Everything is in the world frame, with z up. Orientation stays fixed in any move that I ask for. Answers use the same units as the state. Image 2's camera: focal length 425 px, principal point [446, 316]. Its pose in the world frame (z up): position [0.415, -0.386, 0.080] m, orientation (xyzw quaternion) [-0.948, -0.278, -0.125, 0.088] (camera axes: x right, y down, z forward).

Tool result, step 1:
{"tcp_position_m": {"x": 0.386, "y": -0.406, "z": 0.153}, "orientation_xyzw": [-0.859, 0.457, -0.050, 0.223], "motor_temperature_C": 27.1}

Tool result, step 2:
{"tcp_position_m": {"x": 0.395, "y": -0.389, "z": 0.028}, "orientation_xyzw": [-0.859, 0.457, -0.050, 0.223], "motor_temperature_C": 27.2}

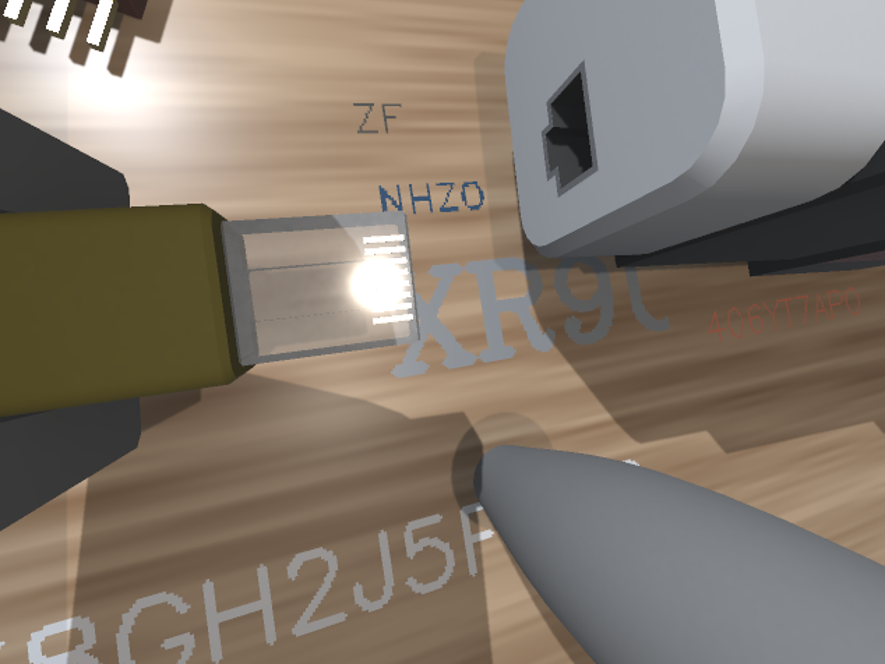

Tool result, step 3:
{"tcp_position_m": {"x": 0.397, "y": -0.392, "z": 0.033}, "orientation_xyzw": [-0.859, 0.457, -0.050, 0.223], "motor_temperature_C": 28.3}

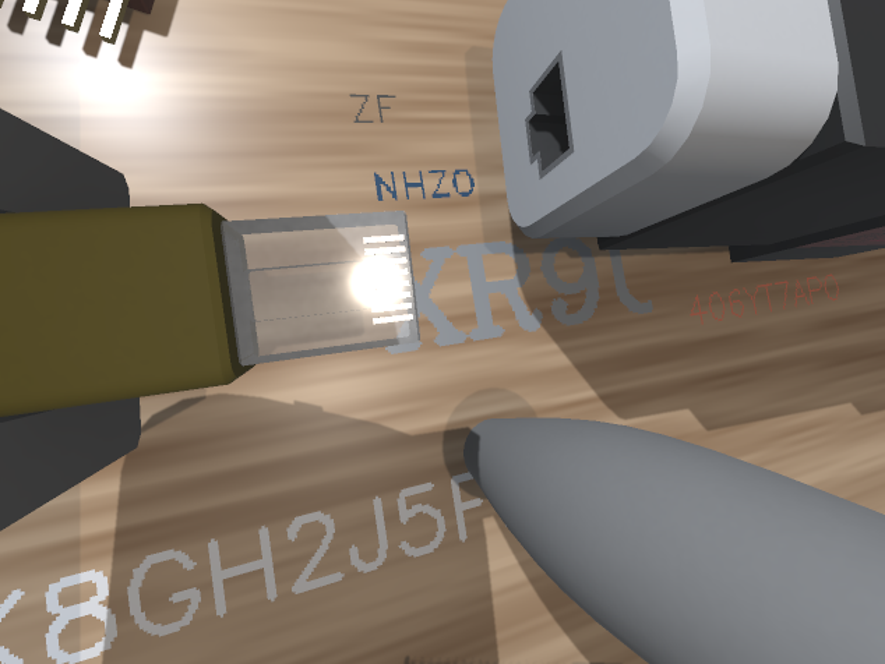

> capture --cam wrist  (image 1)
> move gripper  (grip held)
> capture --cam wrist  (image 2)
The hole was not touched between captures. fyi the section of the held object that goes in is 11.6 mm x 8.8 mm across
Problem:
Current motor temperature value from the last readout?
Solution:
28.3 C
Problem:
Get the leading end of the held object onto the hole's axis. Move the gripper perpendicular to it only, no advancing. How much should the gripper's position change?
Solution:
{"x": -0.015, "y": 0.019, "z": -0.011}
